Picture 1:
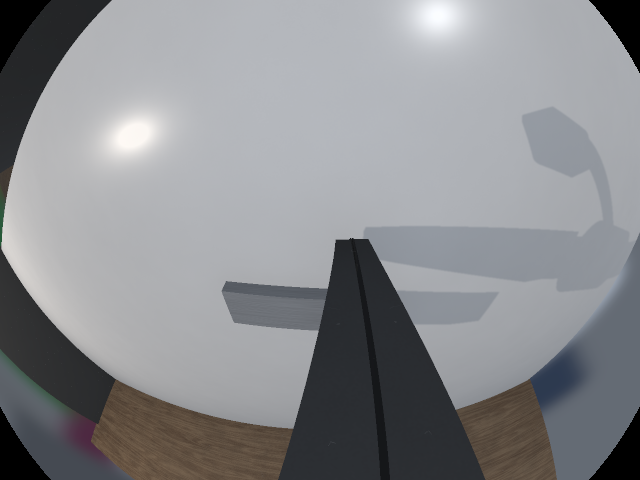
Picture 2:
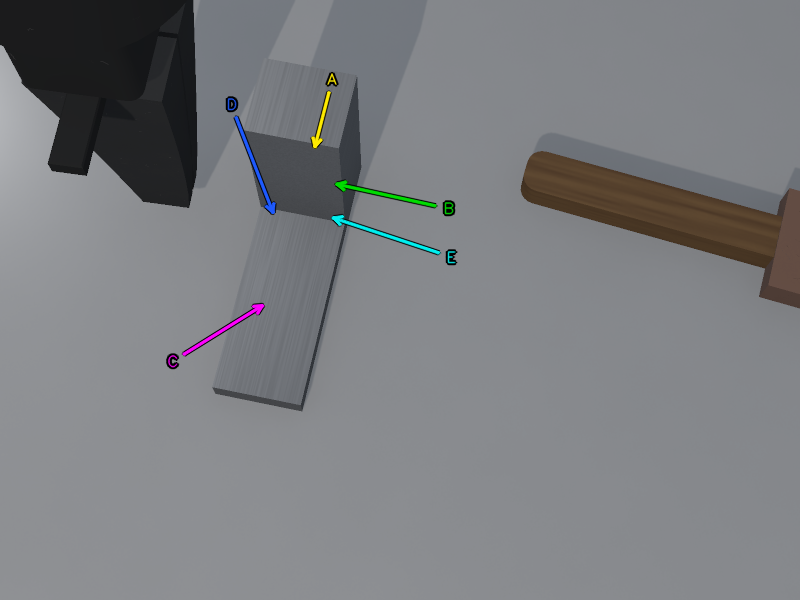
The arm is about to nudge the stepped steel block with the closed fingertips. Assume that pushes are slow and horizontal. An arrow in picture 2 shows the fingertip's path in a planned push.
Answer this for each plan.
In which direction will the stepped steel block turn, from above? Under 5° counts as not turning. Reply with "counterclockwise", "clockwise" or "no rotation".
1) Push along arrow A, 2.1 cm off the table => no rotation
